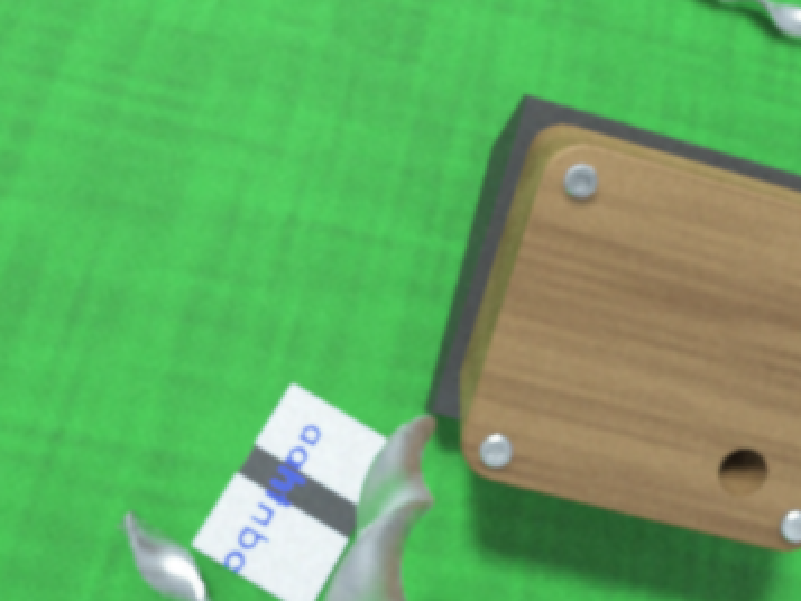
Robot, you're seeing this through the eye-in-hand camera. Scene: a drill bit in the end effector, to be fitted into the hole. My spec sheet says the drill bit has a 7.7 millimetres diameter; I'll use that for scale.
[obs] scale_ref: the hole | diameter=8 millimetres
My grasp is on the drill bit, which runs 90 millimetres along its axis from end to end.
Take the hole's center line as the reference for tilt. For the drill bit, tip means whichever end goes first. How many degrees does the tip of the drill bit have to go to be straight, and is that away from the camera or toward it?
4.3°, toward the camera
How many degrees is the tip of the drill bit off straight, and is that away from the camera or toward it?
4.3°, away from the camera
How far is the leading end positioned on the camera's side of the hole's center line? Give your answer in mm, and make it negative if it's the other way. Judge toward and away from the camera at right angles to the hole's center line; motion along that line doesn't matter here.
36
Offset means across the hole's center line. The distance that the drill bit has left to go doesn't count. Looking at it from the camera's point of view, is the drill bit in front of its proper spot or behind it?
front
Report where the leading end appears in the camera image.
(410, 440)
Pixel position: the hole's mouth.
(743, 472)
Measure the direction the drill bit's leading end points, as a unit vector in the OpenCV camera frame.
[-0.01, -0.07, 1.00]
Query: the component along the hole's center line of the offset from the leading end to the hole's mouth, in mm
27 mm
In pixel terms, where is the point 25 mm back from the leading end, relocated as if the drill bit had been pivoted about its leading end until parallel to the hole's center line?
(397, 580)
